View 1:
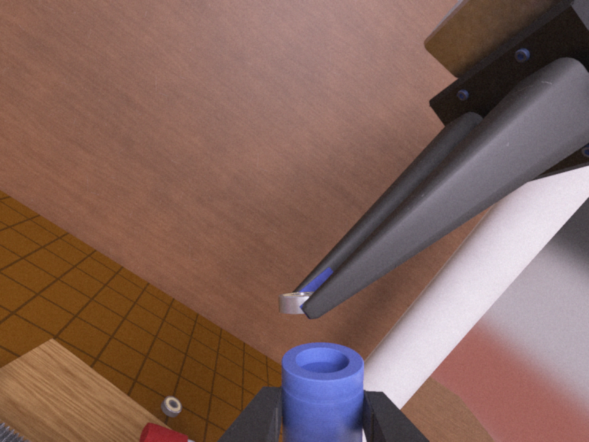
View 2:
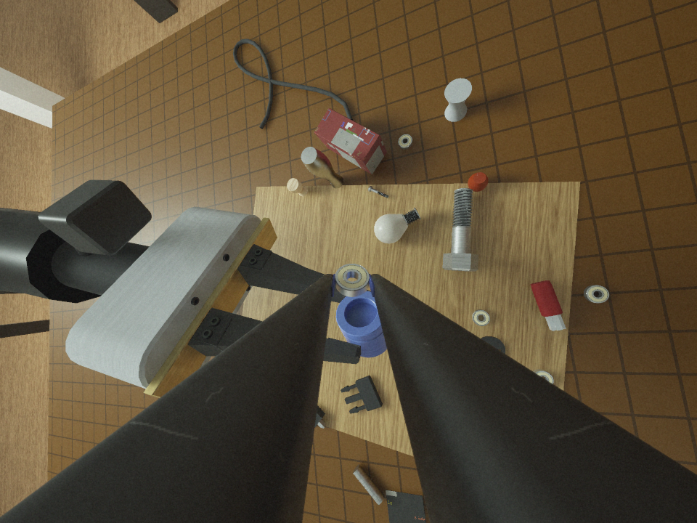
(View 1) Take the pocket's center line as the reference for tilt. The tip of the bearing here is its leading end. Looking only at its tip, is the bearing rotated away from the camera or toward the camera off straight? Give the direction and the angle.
Toward the camera, 13°
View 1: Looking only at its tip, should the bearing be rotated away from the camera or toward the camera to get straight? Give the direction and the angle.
Away from the camera, 13°
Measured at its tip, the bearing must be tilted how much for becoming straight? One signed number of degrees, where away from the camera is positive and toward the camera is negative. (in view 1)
+13°
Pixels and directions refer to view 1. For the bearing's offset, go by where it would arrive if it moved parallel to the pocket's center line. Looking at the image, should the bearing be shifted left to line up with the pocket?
No
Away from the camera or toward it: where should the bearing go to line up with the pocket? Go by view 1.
Away from it
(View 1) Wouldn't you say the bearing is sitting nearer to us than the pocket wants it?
Yes
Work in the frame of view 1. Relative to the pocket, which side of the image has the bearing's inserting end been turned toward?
Right
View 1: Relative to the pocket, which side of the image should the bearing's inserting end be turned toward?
Left
